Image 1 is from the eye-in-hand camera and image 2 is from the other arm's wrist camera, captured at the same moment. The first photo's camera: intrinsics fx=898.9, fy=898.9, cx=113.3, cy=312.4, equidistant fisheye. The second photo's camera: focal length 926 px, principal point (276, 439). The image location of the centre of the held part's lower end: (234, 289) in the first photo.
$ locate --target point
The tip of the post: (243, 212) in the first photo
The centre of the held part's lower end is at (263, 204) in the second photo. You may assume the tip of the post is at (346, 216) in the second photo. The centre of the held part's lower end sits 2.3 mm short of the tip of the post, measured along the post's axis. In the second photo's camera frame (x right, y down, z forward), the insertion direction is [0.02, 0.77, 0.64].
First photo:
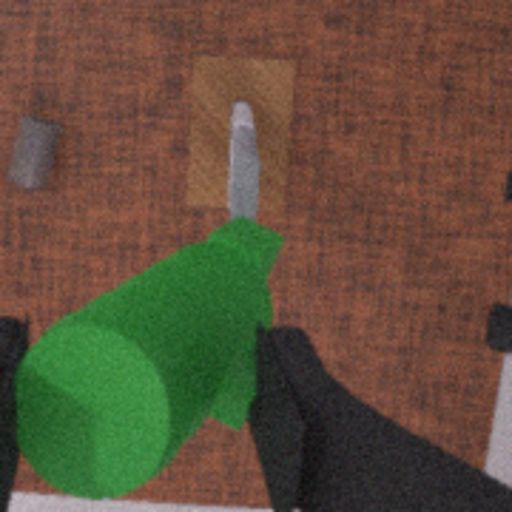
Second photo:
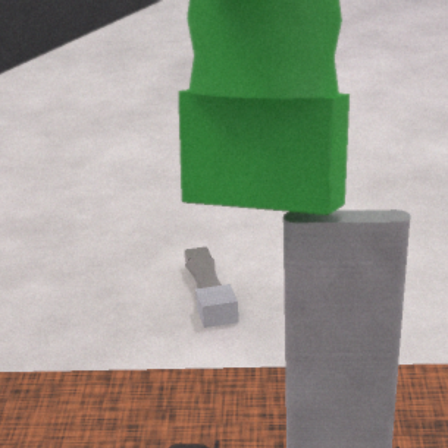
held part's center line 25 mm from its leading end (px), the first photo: (199, 319)
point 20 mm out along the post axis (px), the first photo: (244, 233)
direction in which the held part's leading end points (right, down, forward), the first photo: [0.38, -0.25, 0.89]
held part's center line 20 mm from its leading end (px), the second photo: (263, 94)
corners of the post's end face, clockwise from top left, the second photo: (284, 210), (407, 209), (410, 222), (284, 223)
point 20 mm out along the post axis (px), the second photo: (349, 114)
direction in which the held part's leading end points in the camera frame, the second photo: [-0.01, 0.91, 0.42]
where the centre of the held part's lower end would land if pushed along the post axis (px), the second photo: (263, 215)
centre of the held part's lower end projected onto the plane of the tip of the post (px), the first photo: (234, 286)
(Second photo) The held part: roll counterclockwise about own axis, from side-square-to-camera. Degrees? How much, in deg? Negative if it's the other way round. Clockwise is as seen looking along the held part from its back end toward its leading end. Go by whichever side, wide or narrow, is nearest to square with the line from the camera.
-21
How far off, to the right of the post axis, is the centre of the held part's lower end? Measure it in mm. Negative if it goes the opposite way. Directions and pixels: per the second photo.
-16
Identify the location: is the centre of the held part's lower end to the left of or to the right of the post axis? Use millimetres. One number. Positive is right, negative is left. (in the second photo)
-16
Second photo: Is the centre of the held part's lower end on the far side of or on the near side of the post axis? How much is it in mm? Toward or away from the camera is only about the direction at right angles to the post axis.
1 mm to the far side
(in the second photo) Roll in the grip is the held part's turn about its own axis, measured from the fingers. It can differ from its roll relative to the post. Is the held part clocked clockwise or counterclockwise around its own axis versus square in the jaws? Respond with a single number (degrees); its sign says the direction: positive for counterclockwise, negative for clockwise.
-19
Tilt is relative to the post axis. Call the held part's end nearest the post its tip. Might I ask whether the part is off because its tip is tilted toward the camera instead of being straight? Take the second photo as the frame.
Yes
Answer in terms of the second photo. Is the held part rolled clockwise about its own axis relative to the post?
yes
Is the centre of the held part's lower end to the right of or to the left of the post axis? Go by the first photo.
left
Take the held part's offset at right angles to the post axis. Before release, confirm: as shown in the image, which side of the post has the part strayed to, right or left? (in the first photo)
Left
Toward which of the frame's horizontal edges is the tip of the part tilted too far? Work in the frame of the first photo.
Toward the bottom edge
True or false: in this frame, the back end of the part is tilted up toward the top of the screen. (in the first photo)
True
